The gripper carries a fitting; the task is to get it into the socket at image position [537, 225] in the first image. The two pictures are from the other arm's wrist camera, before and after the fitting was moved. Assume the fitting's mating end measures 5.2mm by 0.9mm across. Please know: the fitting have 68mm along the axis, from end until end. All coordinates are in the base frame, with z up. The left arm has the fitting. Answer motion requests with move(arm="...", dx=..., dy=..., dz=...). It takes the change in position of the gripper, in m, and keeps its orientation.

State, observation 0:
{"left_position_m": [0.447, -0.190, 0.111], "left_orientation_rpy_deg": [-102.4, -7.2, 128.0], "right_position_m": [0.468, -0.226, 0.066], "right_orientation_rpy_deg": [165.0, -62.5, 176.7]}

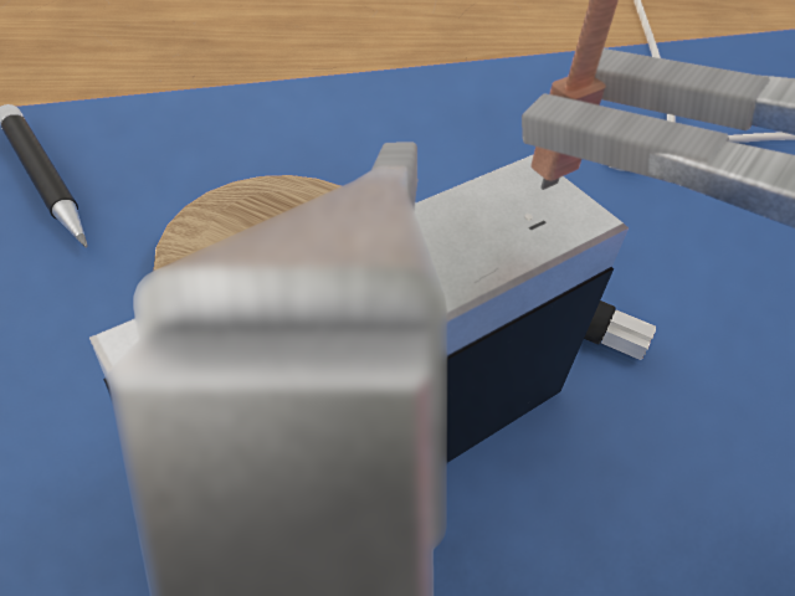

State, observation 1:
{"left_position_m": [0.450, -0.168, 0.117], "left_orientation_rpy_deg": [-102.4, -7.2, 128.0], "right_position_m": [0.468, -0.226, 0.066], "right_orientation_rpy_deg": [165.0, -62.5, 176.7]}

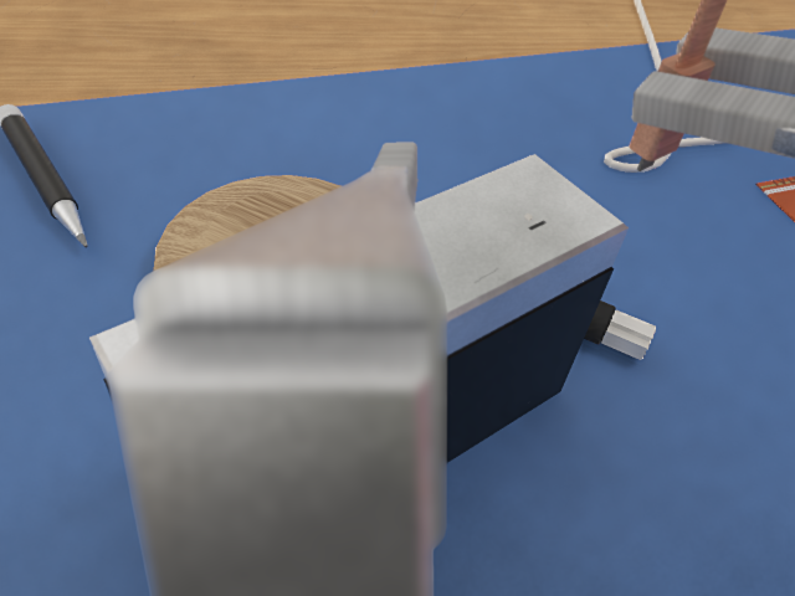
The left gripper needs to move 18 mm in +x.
move(arm="left", dx=0.018, dy=0.000, dz=0.000)
